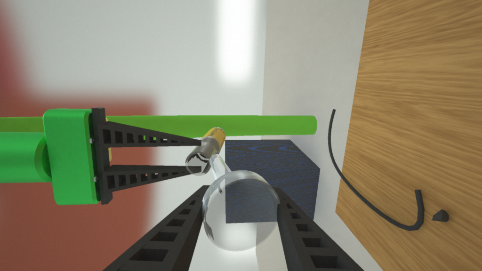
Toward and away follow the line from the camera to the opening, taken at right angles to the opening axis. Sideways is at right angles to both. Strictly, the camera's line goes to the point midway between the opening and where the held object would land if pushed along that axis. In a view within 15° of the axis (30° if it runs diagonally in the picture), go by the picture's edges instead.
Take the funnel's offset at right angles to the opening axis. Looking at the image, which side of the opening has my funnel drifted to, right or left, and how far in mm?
Right, 11.0 mm
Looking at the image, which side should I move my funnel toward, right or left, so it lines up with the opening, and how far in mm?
Left, 11.0 mm
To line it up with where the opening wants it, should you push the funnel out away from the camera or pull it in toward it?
Push out
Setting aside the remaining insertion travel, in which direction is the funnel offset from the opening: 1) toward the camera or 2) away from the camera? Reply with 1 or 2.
1
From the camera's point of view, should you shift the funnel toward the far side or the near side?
The far side
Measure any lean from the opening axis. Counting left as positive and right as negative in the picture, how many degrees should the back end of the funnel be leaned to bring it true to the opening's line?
15°
